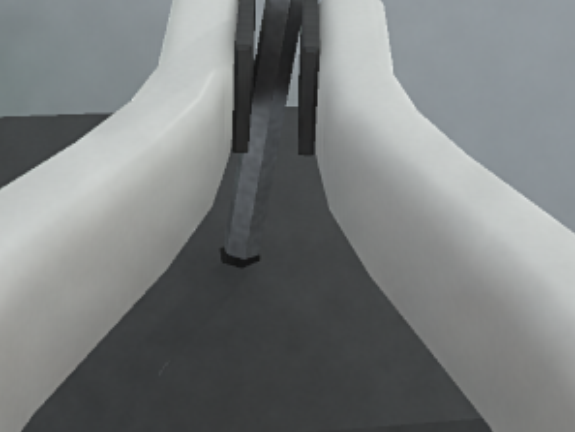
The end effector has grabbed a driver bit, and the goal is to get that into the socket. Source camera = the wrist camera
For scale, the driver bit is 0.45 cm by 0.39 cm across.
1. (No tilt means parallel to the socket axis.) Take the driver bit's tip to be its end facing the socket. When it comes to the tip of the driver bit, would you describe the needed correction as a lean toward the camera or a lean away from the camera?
Away

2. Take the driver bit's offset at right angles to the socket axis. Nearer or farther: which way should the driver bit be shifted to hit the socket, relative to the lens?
Farther

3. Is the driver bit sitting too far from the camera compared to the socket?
No

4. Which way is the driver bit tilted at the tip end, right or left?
Left

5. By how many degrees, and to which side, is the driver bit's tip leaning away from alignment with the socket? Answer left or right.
8 degrees, left
